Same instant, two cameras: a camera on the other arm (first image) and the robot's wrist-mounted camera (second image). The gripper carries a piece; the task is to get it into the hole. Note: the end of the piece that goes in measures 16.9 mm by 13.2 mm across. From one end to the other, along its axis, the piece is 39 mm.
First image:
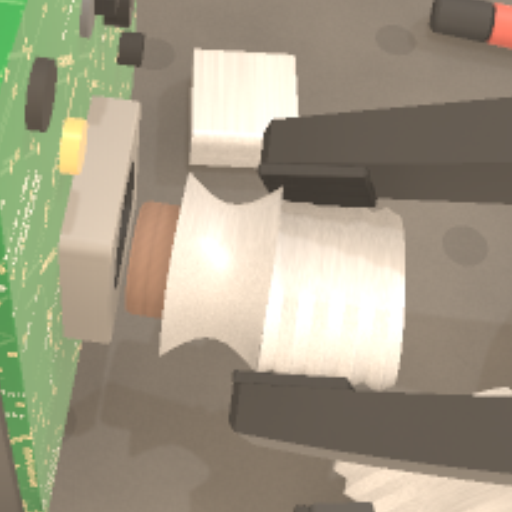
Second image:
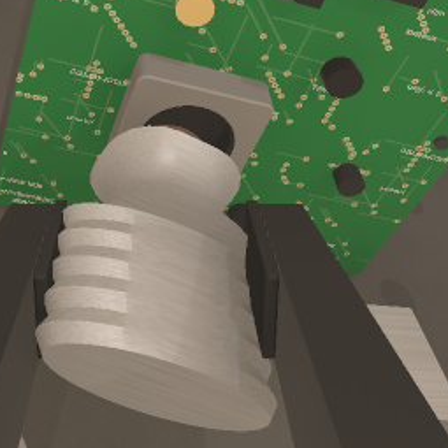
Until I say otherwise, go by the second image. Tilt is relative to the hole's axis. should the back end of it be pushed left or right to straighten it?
right

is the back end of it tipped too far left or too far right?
left

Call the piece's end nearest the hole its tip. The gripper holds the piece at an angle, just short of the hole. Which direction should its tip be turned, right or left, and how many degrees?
Left, 2 degrees

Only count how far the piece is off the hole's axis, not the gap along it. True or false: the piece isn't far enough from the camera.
False

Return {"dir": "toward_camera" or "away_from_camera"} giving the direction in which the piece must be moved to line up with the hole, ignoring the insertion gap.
{"dir": "toward_camera"}

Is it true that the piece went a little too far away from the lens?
Yes

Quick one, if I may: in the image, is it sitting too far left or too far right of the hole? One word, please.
left

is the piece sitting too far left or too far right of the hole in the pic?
too far left

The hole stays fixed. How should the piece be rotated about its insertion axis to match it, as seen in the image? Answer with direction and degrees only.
counterclockwise 13 degrees

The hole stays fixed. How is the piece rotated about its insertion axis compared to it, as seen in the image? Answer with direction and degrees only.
clockwise 13 degrees

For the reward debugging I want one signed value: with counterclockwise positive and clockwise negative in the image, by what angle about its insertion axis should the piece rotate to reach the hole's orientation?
13°

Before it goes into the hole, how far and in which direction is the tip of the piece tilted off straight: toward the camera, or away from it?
2° away from the camera

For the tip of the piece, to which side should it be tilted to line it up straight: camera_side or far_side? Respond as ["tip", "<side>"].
["tip", "camera_side"]
